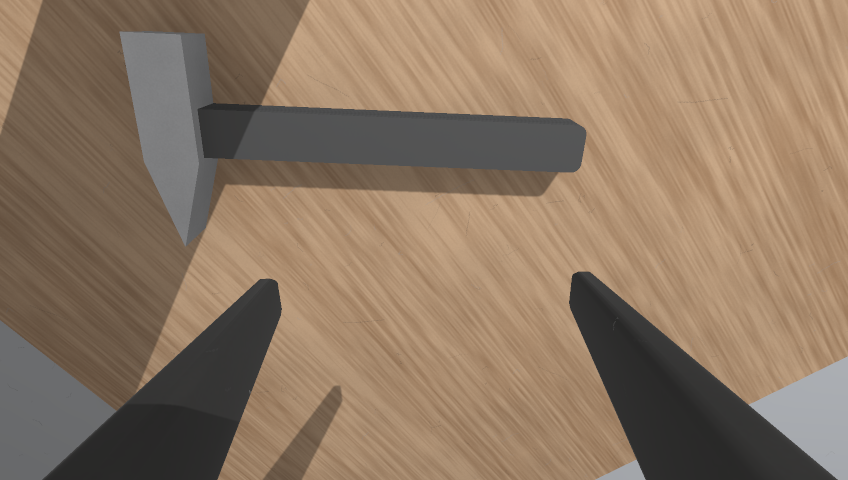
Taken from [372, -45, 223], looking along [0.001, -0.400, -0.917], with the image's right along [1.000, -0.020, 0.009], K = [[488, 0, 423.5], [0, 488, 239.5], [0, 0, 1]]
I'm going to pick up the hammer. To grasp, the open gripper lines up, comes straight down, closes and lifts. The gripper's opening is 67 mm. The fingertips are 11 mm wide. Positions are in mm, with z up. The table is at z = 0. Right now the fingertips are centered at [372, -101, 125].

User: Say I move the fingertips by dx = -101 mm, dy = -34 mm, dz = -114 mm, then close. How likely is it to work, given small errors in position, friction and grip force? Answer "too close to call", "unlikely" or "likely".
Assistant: too close to call
